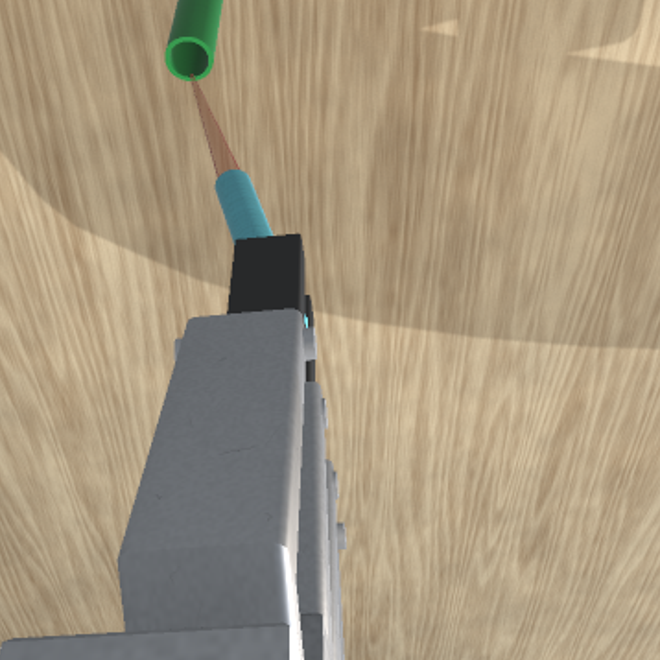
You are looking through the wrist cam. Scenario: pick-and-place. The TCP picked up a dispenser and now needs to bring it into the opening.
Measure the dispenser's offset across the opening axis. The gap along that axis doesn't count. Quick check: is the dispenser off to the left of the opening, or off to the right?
It's off to the right.

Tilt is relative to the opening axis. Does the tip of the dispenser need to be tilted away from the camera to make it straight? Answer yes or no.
no
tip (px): (191, 75)
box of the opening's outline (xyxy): [169, 41, 208, 77]
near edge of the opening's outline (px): (192, 41)
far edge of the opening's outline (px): (185, 76)
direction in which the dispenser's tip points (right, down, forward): [-0.26, -0.62, 0.74]
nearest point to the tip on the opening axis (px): (185, 76)
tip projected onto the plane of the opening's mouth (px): (194, 58)
